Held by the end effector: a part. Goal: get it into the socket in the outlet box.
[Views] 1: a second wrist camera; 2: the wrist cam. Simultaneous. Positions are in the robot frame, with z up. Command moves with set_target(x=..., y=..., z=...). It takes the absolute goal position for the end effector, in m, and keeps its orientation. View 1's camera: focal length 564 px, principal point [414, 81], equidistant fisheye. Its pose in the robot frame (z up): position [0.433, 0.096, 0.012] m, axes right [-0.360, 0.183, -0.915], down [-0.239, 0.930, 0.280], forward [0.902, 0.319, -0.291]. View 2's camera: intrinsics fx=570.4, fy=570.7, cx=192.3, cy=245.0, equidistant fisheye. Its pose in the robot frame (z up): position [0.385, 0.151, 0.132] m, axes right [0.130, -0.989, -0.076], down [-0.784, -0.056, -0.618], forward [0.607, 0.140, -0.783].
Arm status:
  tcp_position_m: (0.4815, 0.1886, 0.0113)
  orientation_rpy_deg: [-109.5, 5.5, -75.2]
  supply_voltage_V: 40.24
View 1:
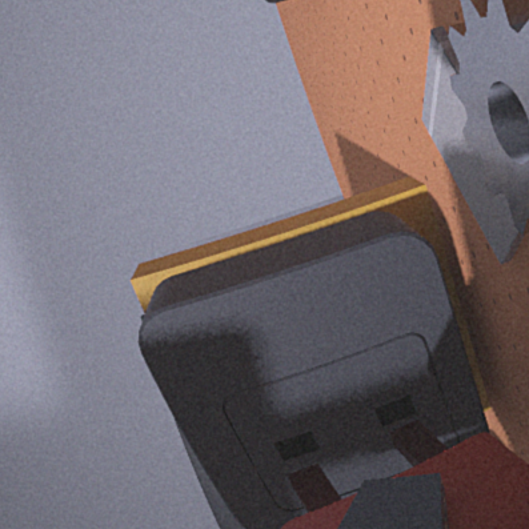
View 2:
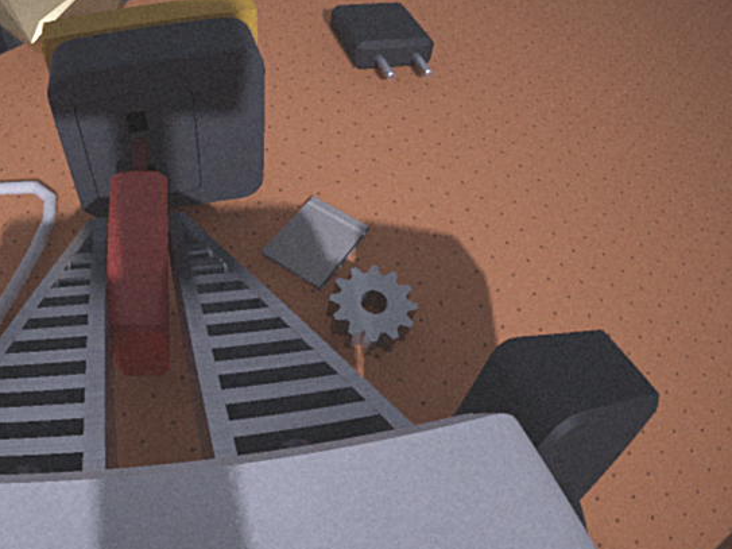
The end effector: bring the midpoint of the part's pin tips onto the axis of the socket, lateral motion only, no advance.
set_target(x=0.4816, y=0.1882, z=0.0111)
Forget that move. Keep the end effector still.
set_target(x=0.4815, y=0.1886, z=0.0113)
